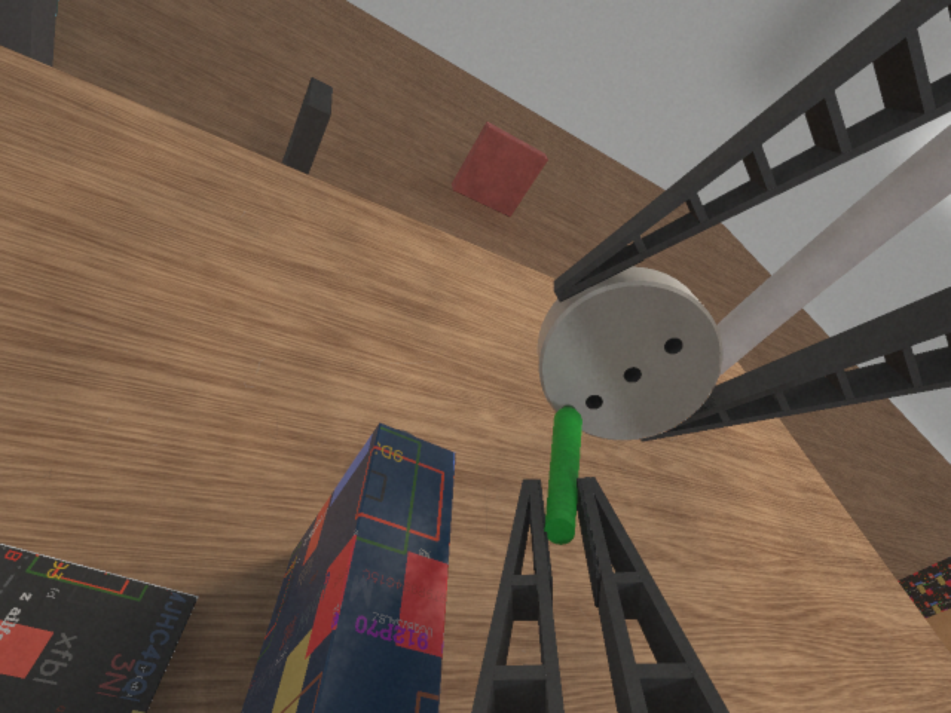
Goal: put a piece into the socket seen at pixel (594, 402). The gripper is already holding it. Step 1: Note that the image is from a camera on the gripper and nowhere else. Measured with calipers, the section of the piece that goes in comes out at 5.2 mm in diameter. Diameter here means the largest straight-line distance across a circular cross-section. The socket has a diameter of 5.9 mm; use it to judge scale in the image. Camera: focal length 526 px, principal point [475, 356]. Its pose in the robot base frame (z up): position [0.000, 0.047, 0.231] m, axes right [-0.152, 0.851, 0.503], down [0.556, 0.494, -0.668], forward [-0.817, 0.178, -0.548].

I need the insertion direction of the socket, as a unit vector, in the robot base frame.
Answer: [-0.99, 0.00, -0.16]
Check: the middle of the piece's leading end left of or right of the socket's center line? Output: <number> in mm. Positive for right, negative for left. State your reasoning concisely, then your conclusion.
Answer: Tip at [568, 411], socket at [594, 402]
Gap along the axis ≈ 0.7 mm
Pushed straight in, it lands at [568, 410]
Its miss has a component of 26.9 px left
Scale that way ≈ 2.94 px/mm
Offset = 26.9 / 2.94 = 9.1 mm
Answer: -9.1
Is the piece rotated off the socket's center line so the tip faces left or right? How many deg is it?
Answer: 4 degrees right
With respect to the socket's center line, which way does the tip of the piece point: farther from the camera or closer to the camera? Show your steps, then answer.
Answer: If it were straight, the piece would be seen about 33° from end-on
It's seen about 22° from end-on
Its tail end leans 33 - 22 = 11° closer to the camera, so its tip points farther from the camera
Answer: Farther
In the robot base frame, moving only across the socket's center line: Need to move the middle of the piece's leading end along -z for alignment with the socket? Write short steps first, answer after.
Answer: Move right ≈ 9.2 mm, along [-0.11, 0.69, 0.71]
Move farther from the camera ≈ -1.4 mm, along [0.11, 0.72, -0.68]
z: 9.2 × 0.71 + -1.4 × -0.68 = 7.5 mm
Answer: No
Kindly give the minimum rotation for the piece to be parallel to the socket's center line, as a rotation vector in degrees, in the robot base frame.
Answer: [-2, 5, 11]
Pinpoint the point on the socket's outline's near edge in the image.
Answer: [592, 394]
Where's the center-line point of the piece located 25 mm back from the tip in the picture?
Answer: [566, 442]
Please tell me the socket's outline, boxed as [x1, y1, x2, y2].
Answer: [585, 394, 603, 409]
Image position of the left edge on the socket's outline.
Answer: [585, 403]
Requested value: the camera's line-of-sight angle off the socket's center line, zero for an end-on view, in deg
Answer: 32
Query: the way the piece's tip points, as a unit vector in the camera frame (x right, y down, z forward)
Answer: [0.19, -0.28, 0.94]
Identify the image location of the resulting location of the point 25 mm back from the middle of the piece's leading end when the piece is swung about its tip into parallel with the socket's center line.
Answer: [575, 455]
